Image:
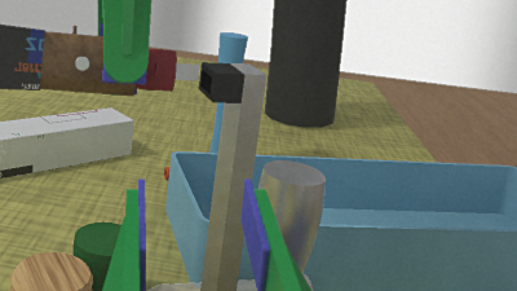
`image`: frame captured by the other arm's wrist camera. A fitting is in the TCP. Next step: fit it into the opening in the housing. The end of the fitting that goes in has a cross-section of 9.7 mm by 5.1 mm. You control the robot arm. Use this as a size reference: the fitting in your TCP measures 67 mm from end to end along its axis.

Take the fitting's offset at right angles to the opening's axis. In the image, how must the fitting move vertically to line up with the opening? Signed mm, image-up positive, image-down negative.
-2.8 mm

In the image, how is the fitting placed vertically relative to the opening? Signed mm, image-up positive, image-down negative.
+2.8 mm

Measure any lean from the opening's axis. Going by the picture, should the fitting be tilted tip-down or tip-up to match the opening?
tip-up

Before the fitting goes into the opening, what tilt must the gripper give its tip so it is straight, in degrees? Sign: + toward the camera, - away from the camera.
-7°
